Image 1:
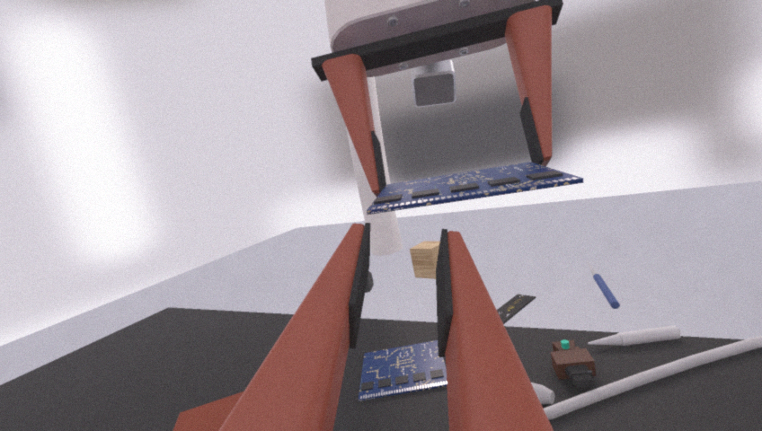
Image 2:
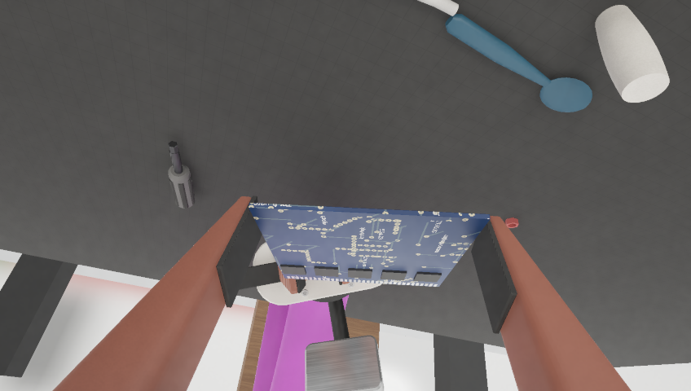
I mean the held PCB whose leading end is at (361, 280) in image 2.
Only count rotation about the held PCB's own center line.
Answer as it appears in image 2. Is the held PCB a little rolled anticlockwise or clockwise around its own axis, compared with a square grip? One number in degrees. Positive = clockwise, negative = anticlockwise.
-2
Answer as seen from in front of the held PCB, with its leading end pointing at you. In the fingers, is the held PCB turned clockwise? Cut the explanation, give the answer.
yes
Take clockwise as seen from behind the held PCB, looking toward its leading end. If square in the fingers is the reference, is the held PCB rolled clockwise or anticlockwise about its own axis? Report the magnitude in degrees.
anticlockwise, 2 degrees
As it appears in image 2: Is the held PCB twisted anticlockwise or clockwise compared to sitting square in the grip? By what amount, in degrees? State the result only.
anticlockwise, 2 degrees
